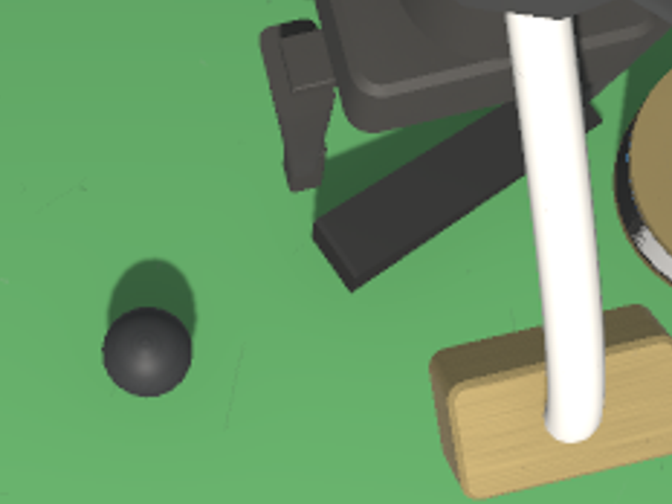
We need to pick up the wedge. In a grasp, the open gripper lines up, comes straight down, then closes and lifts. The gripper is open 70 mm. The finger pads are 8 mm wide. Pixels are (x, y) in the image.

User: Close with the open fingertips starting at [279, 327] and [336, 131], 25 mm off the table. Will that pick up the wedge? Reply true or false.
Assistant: false
